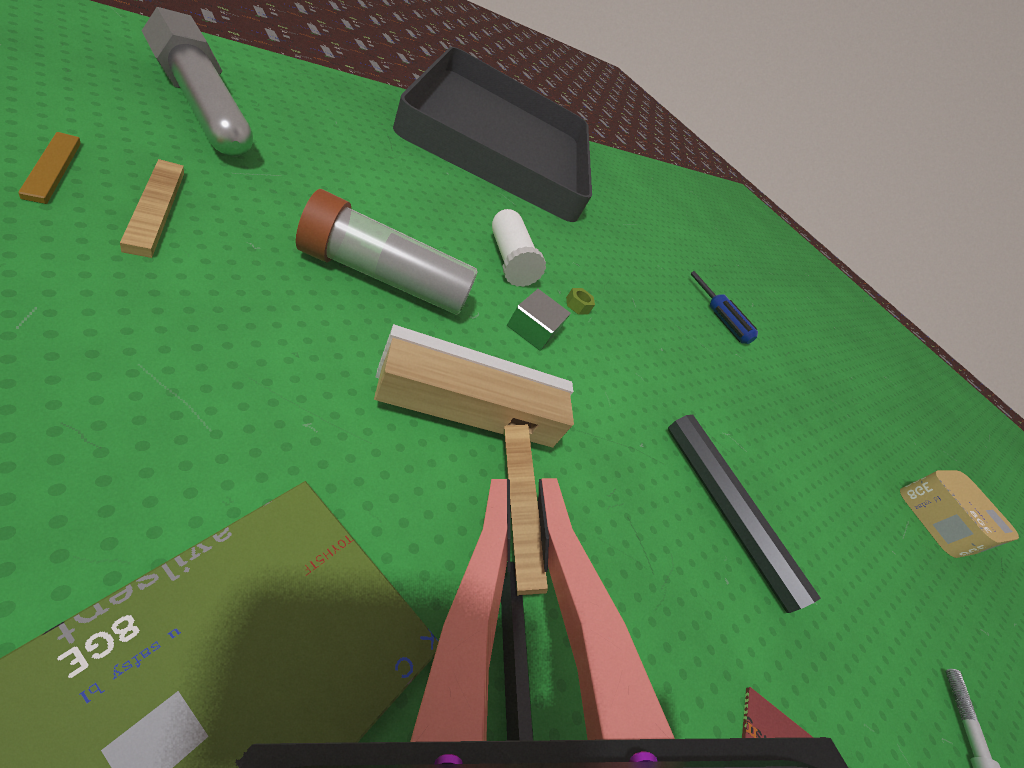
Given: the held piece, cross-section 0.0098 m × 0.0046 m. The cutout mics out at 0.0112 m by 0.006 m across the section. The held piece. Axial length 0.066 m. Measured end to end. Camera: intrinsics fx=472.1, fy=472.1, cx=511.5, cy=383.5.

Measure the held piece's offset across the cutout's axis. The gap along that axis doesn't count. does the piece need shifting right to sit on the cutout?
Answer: yes
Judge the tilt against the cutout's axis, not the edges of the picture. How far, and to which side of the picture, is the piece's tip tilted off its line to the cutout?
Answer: 3.6° to the left
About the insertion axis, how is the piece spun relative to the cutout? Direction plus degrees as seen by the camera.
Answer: CCW 24.0°
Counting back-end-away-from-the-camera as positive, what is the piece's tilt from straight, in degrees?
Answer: 1.8 degrees
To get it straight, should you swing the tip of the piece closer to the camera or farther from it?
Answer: farther
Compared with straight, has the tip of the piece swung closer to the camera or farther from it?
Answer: closer
